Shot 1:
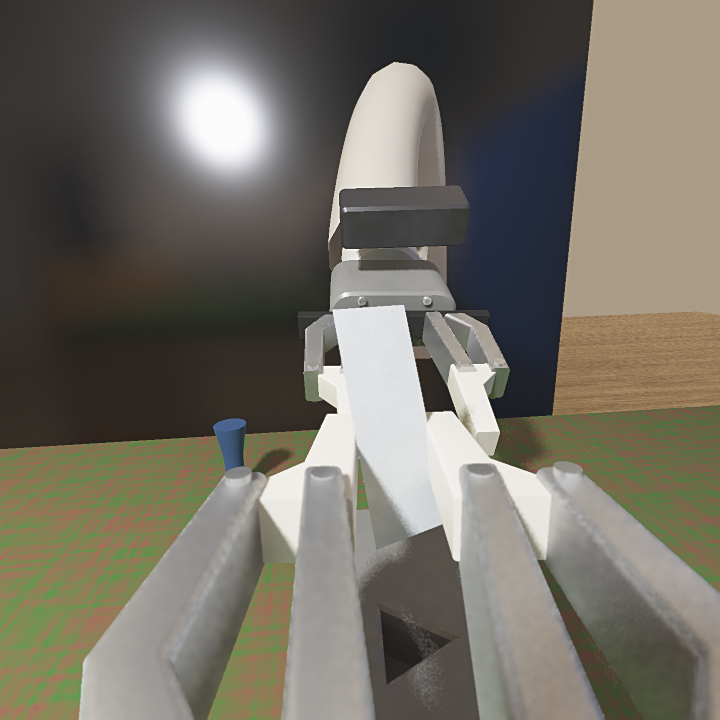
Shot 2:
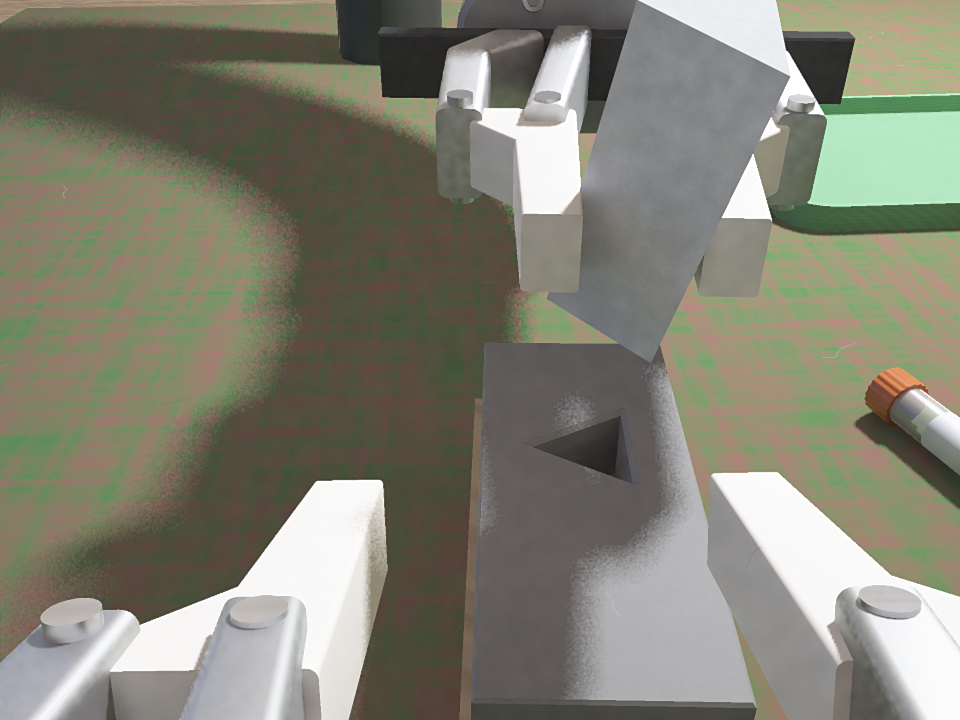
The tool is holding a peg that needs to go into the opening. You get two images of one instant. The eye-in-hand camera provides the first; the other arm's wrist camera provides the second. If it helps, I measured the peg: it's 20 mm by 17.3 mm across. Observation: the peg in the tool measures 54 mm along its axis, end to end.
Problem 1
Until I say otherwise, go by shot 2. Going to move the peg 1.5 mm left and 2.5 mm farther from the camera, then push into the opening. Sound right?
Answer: Not yet. Tilt the peg's tail end 11° left and 19° farther from the camera, pivoting on its tip. Roll it 2° counterclockwise, as seen from its tail end. Then make that move, and slide it straight in.
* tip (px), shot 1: [400, 530]
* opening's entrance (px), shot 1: [406, 639]
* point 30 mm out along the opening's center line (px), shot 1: [406, 539]
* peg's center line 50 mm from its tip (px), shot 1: [362, 330]
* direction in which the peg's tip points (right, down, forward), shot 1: [0.18, 0.98, -0.09]
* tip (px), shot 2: [615, 309]
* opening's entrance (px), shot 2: [595, 444]
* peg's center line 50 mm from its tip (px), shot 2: [720, 49]
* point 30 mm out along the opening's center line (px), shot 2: [606, 304]
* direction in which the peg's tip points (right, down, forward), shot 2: [-0.14, 0.59, 0.80]
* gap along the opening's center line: 30.5 mm
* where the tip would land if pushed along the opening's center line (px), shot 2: [602, 453]
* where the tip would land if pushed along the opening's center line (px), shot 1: [400, 630]
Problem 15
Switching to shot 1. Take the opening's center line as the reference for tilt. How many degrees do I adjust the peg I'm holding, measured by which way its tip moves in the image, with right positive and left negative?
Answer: -11°
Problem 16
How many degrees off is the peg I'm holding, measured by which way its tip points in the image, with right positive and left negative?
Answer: 11°
